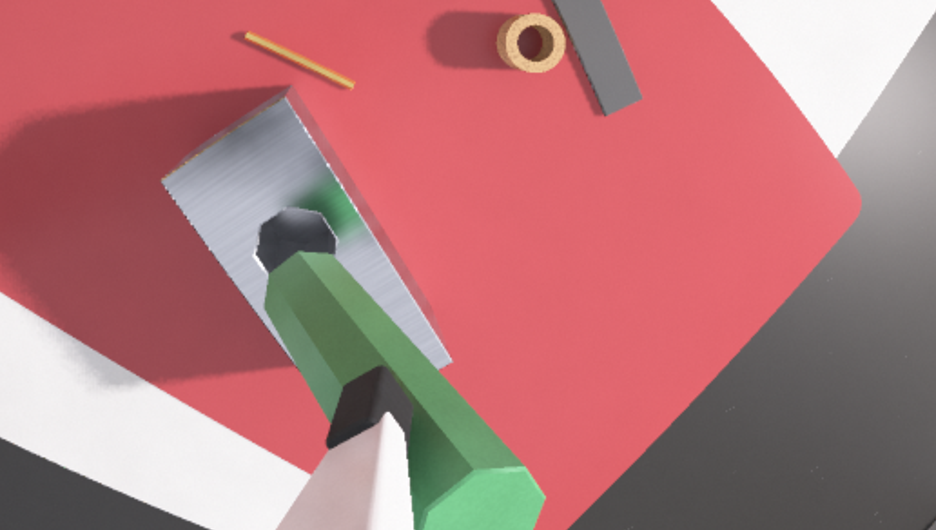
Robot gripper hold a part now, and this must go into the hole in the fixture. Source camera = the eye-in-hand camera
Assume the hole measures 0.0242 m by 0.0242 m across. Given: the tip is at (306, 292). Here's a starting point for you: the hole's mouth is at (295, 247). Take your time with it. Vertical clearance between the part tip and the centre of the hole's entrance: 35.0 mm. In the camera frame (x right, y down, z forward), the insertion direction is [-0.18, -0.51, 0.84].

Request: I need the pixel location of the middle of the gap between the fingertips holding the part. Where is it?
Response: (435, 478)
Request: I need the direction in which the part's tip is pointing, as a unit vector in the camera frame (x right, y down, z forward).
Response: [-0.45, -0.52, 0.73]
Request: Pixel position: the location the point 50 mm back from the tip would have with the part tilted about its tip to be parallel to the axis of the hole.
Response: (303, 375)
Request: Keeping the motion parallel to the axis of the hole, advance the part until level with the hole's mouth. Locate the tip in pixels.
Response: (308, 254)
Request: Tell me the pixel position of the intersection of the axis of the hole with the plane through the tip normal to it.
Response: (291, 284)
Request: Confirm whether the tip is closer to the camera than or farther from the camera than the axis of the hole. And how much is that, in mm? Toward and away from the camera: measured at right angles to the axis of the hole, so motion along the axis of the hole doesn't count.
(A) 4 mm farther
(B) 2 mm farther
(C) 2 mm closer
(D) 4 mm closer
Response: B
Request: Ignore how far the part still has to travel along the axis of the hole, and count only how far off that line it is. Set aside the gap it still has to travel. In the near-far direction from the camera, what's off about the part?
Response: It's too far from the camera.
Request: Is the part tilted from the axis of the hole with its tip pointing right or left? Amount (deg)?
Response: left, 17°
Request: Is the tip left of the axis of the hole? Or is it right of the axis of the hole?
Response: right
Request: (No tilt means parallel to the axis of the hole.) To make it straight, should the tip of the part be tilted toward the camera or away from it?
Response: The tip should be tilted 2° away from the camera.
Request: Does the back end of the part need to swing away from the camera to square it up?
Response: No
